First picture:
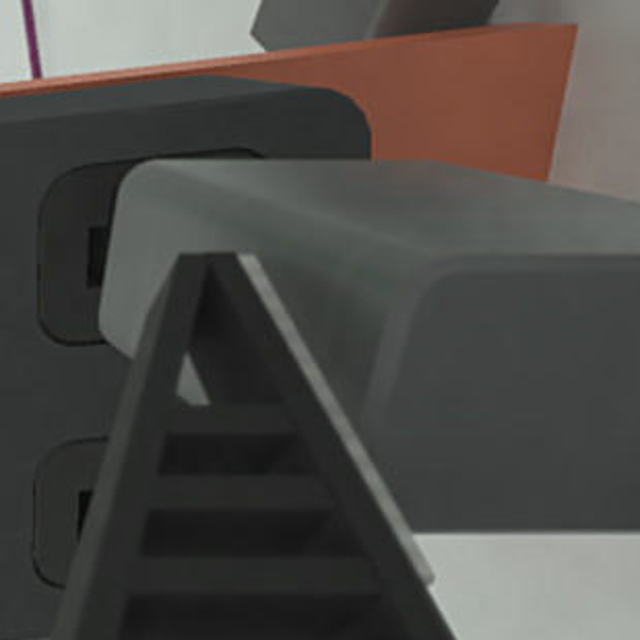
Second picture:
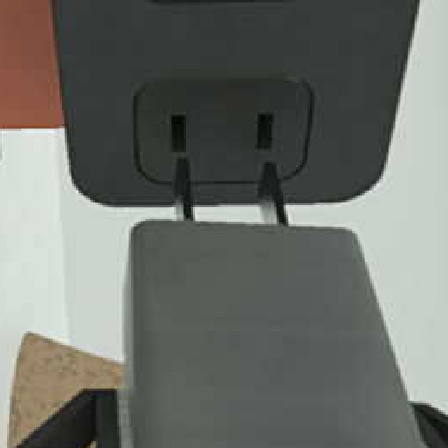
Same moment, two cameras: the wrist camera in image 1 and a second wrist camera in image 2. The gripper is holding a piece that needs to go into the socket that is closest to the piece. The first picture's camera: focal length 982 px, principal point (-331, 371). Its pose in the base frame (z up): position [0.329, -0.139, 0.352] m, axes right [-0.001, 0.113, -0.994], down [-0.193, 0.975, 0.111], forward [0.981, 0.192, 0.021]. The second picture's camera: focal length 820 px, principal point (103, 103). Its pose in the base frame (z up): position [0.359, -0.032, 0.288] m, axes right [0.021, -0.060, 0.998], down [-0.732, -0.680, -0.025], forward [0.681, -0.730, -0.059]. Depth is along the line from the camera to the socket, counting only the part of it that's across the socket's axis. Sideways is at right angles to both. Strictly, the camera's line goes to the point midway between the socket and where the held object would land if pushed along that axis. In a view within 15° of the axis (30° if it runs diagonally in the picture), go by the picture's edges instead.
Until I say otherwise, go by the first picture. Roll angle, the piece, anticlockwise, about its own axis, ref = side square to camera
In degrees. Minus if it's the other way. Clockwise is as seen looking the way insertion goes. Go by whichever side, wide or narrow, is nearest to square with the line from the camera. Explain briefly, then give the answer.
Across its leading end, its midline runs from (168, 244) to (179, 186)
Square to the camera, that would run from (158, 242) to (189, 188)
So it's rolled about 21° anticlockwise
=> 21
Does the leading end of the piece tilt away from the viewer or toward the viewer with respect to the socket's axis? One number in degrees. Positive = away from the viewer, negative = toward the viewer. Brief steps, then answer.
If it were straight, the piece would be seen about 30° from end-on
It's seen about 29° from end-on
Its tail end leans 30 - 29 = 1° toward the viewer, so its leading end points away from the viewer
=> 1
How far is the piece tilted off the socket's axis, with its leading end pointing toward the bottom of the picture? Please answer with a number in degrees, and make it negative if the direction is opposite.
-1
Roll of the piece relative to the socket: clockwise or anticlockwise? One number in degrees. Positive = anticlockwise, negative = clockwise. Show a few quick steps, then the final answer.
Across its leading end, its midline runs from (168, 244) to (179, 186)
Matched to the socket, that would run from (172, 244) to (175, 186)
So it's rolled about 6° clockwise
=> -6
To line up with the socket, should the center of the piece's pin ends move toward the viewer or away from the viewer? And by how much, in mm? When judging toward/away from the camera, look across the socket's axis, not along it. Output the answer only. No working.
2.3 mm away
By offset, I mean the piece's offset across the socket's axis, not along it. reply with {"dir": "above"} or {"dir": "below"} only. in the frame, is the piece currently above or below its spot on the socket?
{"dir": "above"}
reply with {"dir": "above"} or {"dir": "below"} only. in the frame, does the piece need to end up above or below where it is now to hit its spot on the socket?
{"dir": "below"}
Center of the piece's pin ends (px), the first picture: (173, 215)
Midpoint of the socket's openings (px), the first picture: (154, 250)
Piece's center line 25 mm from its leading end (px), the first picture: (319, 275)
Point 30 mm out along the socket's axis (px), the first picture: (328, 333)
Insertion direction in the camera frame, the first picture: [-0.02, -0.35, 0.94]
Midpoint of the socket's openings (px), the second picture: (221, 132)
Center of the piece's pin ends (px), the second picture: (223, 173)
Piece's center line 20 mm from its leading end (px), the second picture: (239, 279)
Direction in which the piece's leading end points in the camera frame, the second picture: [0.01, -0.61, 0.79]
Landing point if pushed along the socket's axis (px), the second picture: (220, 156)
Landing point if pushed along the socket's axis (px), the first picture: (156, 208)
